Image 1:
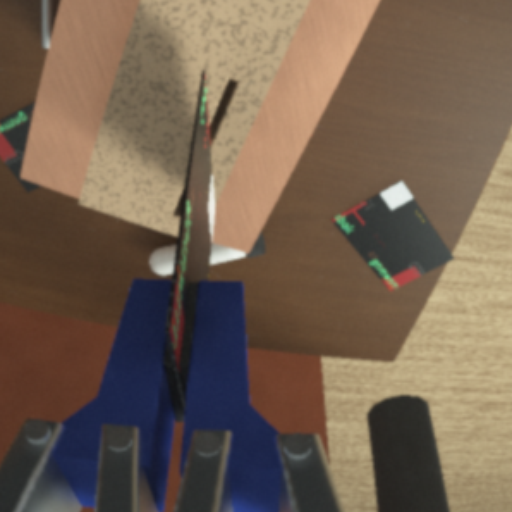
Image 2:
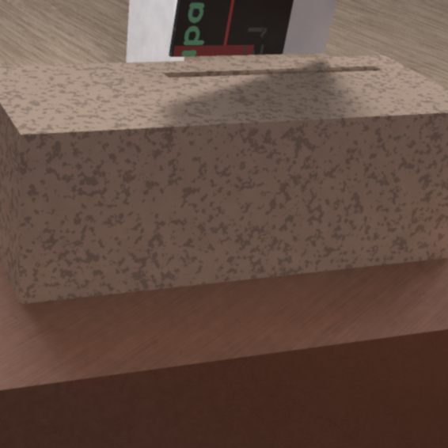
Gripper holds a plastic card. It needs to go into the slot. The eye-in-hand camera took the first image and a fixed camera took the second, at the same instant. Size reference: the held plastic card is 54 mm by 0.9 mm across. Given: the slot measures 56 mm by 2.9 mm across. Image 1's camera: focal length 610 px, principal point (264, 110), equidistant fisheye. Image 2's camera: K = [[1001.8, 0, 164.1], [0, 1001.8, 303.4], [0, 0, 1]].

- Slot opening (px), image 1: (202, 153)
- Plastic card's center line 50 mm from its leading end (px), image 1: (195, 271)
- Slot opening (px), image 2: (276, 71)
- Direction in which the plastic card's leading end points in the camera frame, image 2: [-0.16, 0.90, 0.42]
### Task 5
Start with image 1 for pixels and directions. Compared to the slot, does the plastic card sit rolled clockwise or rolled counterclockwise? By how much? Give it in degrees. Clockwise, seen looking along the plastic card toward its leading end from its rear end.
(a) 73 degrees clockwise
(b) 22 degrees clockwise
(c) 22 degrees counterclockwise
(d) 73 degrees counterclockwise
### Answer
c
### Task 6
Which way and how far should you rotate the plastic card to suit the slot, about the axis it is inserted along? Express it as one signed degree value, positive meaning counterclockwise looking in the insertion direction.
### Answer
-22°
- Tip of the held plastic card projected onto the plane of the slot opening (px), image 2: (250, 72)
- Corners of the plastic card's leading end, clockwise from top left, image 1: (202, 73), (205, 73), (214, 203), (212, 203)
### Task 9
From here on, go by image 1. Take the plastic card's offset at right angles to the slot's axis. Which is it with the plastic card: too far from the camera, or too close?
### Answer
Too close to the camera, 6.8 mm.
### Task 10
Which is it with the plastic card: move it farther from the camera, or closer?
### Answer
Move it farther from the camera, 6.8 mm.
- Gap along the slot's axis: 4.2 mm
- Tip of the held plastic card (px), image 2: (252, 54)
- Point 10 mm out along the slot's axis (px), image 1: (199, 171)
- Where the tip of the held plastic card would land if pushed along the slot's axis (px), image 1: (209, 136)
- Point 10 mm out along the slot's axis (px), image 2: (282, 29)
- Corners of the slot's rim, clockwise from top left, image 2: (165, 73), (374, 66), (380, 69), (170, 77)
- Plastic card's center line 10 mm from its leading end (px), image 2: (260, 11)
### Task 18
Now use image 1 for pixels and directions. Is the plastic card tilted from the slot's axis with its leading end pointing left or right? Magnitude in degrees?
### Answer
Left, 1 degree
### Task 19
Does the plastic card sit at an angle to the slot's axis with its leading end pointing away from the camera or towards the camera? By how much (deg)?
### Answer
Towards, 6 degrees
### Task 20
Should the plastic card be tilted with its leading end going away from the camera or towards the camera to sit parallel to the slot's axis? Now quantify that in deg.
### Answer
Away, 6 degrees
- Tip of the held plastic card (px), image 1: (208, 144)
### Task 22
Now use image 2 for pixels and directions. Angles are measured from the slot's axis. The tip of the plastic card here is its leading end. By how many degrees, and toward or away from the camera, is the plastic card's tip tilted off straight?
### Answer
5 degrees, toward the camera.
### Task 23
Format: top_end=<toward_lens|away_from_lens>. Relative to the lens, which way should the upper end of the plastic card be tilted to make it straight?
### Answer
top_end=toward_lens
